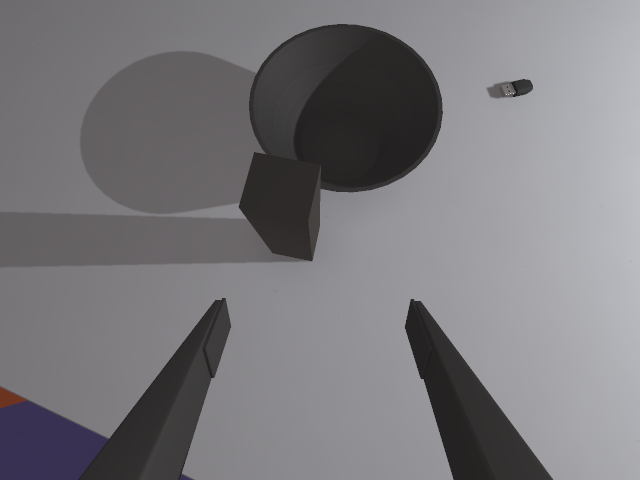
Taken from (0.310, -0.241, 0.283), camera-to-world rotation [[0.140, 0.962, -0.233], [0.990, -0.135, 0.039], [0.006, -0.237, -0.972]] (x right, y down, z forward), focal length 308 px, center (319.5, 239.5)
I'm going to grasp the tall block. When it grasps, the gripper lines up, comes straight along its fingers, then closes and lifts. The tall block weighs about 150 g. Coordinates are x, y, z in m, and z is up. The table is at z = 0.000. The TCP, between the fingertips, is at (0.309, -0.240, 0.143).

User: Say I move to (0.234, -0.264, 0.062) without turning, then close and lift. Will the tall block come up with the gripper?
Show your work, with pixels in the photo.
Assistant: Open fingertips: (220, 215) and (325, 216)
Their height above the table: 0.062 m
Way in: clear.
The fingers overlap it by 0.042 m from their tips.
Width at the pads: 0.040 m
Once gripped, the pads press on it head-on.
Weight: about 150 g
Center of mass: (290, 220)
The pads can hold that.
Answer: Yes.

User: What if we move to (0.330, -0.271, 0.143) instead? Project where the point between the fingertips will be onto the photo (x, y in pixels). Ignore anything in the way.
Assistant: (253, 371)

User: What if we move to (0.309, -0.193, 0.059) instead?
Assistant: (383, 304)

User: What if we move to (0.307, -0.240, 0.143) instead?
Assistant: (317, 307)
